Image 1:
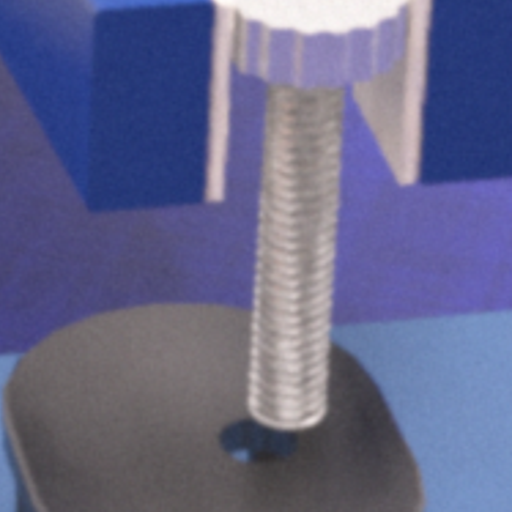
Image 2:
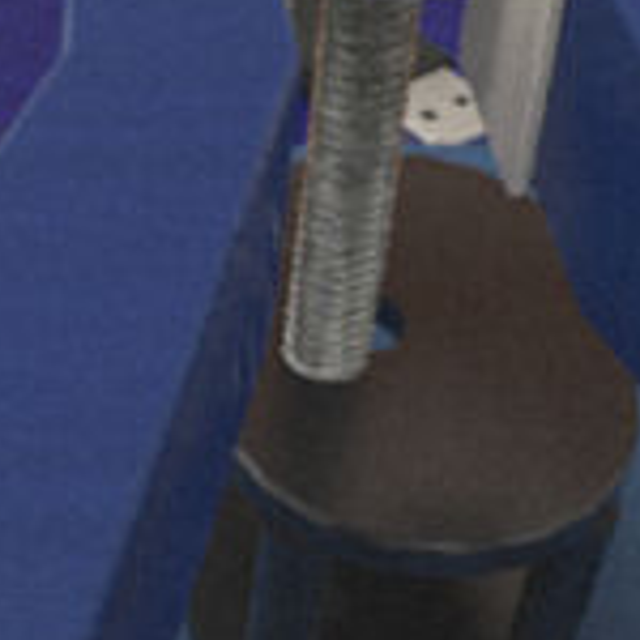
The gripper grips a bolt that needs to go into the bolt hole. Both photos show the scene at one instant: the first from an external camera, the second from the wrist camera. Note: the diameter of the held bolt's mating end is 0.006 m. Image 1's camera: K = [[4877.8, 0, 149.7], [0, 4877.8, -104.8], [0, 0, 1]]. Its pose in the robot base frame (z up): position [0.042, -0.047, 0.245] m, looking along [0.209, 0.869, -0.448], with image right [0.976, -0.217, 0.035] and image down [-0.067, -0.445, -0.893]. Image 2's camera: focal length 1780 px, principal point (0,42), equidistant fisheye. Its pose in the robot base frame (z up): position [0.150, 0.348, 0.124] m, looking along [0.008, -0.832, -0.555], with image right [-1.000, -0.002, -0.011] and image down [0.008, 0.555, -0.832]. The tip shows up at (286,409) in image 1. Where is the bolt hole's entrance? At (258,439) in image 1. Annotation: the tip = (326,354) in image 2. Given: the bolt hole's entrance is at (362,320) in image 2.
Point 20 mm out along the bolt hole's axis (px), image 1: (270,214)
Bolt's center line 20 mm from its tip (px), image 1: (300,187)
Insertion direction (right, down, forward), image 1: [-0.03, 0.89, 0.45]
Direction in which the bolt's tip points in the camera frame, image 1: [-0.04, 0.89, 0.46]
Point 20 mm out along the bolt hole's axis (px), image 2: (397,85)
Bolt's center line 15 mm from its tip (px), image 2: (350,179)
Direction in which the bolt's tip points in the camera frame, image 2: [0.01, 0.84, 0.54]
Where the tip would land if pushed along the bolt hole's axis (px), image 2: (326,356)
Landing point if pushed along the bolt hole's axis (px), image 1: (286,411)
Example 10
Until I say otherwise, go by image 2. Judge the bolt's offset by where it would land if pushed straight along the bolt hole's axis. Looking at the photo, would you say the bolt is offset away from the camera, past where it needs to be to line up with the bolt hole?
No
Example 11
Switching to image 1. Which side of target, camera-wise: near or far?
Far.
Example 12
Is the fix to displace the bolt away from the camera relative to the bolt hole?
No
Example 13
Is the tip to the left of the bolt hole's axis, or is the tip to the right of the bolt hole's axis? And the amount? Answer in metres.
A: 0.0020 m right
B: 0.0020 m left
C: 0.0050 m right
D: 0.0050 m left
A
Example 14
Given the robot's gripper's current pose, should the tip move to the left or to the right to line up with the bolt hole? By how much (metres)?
0.0020 m left
